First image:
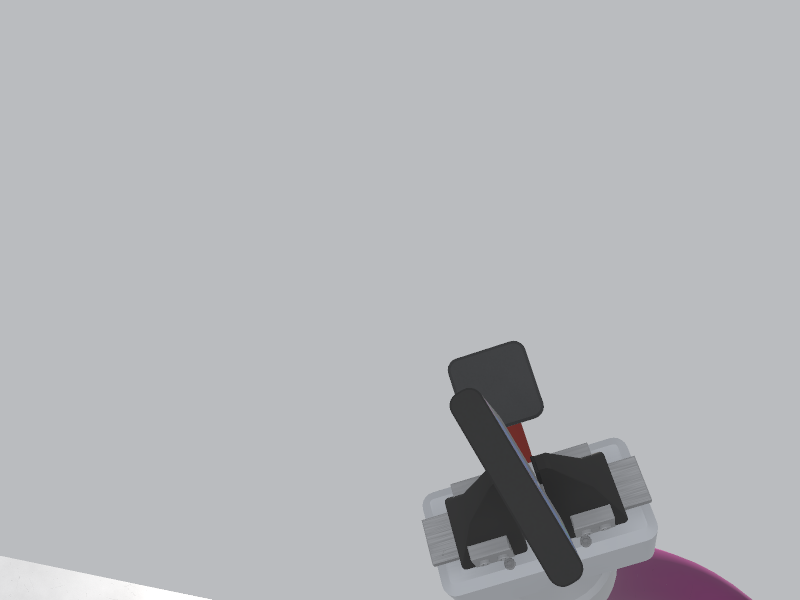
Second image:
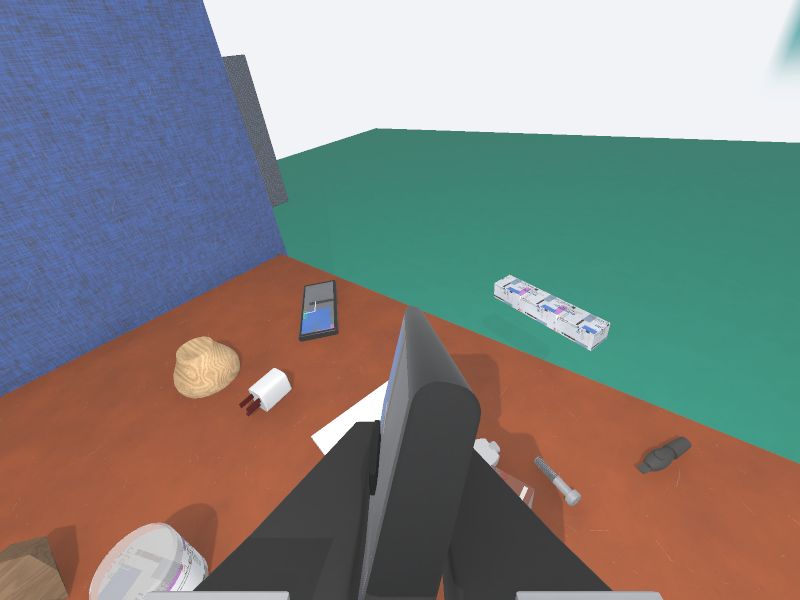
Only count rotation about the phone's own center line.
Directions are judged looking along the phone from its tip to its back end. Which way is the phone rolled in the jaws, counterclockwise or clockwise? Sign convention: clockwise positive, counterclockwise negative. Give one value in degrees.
-13.2
